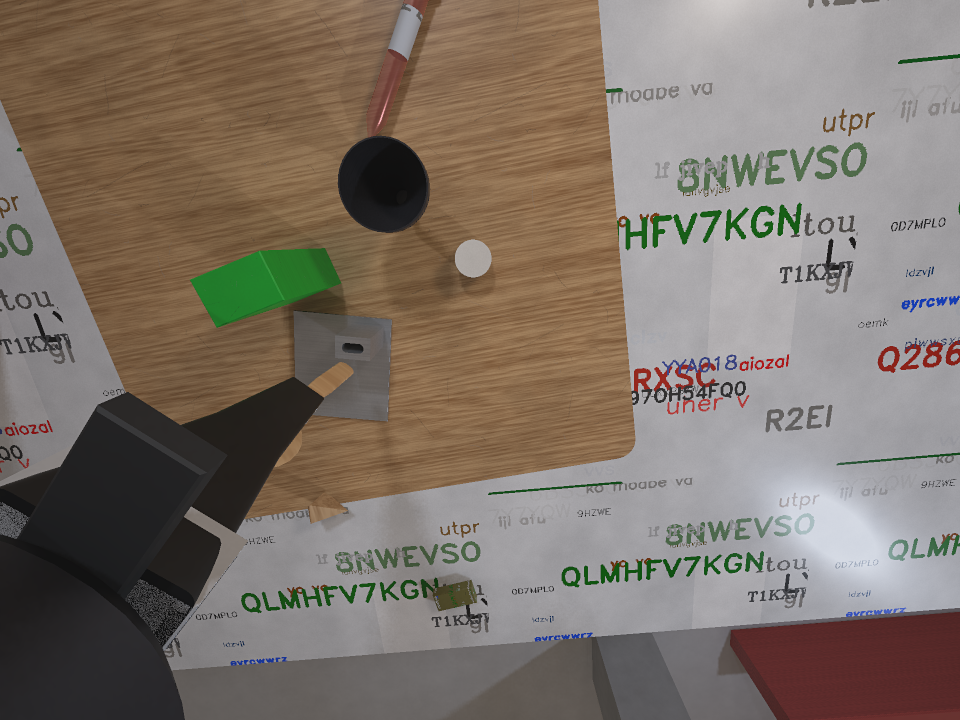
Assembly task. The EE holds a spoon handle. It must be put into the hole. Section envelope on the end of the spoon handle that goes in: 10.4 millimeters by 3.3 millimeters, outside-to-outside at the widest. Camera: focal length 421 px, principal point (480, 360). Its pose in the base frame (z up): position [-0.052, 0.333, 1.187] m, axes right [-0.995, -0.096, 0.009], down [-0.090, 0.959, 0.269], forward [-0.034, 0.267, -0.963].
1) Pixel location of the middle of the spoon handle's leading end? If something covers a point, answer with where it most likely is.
(347, 366)
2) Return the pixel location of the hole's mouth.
(352, 348)
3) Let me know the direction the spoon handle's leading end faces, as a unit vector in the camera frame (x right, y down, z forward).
[-0.01, -0.21, 0.98]
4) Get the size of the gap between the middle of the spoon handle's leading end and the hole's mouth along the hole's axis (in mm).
10
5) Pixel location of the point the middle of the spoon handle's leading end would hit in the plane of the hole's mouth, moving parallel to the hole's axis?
(352, 362)
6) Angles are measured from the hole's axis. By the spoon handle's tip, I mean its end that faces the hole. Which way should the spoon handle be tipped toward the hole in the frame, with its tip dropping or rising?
rising
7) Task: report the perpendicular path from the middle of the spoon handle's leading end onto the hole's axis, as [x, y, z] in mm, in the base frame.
[0.1, -8.8, 0.0]
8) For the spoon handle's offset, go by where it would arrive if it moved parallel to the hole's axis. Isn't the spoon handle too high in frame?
No
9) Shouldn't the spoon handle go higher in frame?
Yes
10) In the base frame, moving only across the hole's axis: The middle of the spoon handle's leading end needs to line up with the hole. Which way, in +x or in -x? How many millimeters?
0 mm
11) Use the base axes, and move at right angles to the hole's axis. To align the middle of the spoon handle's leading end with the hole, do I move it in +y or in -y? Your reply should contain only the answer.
-y
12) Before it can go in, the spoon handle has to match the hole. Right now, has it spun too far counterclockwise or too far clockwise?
clockwise
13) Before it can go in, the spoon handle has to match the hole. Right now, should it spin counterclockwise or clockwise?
counterclockwise
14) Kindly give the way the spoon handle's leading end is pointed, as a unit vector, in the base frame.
[0.00, 0.06, -1.00]
